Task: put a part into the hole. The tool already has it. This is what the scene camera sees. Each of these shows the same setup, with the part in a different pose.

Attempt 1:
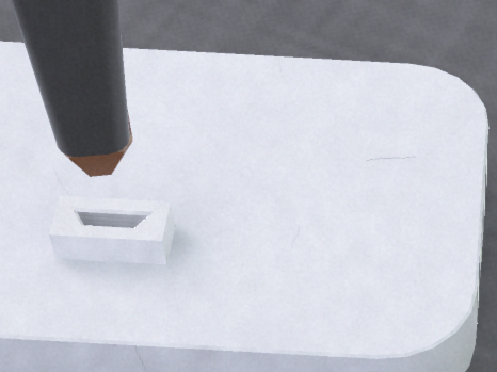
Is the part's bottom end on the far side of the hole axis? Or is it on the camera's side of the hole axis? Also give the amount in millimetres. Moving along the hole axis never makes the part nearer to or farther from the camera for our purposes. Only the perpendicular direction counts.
4 mm to the camera's side
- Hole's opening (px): (110,218)

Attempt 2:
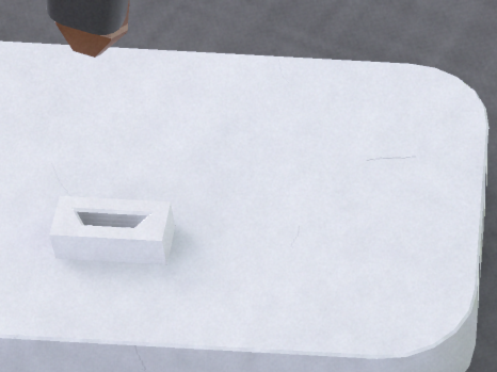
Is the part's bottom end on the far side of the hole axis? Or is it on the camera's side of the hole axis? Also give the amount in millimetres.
1 mm to the camera's side
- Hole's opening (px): (110,218)

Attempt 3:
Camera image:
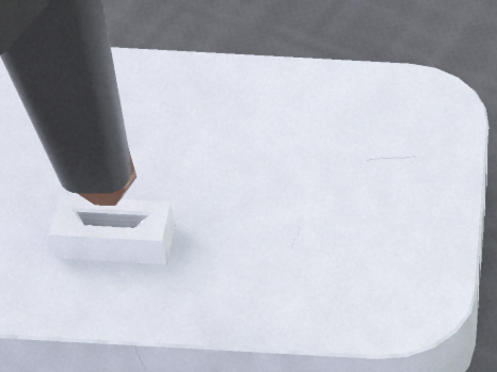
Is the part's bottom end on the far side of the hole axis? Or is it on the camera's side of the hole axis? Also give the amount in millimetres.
4 mm to the camera's side
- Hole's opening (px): (110,218)

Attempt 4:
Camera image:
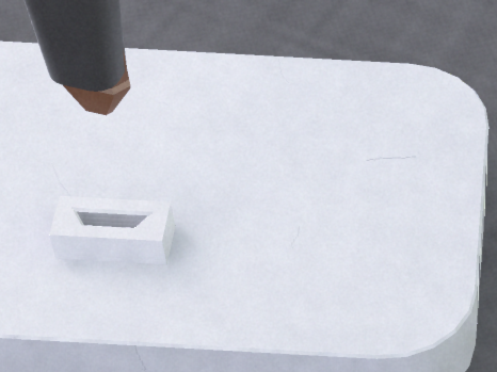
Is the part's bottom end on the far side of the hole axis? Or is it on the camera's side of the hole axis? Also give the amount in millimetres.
3 mm to the camera's side
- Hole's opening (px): (110,218)

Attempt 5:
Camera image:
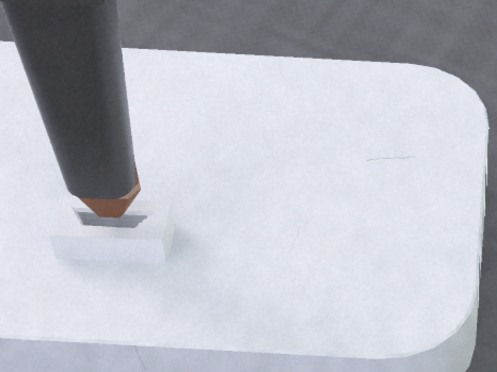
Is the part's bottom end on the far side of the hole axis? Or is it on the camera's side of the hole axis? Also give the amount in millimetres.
0 mm
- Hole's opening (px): (110,218)

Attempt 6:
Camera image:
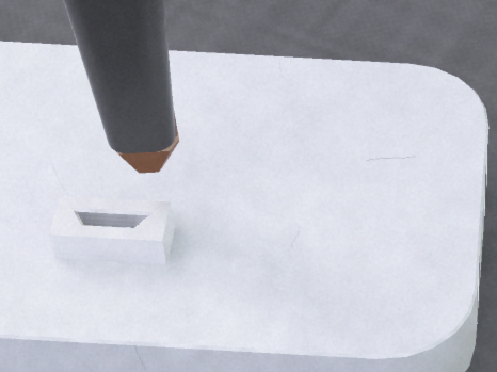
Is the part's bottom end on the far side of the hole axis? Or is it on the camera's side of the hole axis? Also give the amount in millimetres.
5 mm to the far side
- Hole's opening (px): (110,218)

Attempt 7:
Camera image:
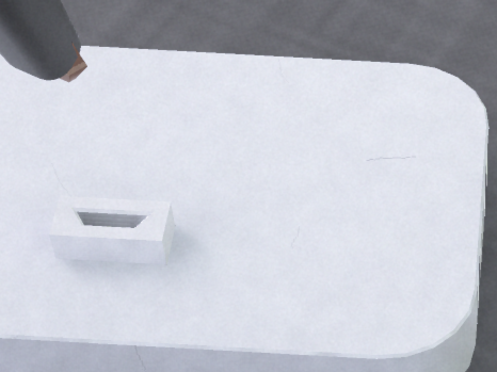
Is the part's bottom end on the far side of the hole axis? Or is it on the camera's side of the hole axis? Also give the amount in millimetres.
1 mm to the camera's side
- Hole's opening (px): (110,218)

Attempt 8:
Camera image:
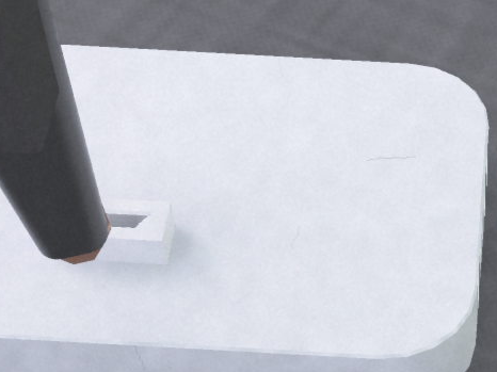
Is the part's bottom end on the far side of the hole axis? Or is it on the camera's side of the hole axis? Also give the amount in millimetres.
9 mm to the camera's side
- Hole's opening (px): (110,218)
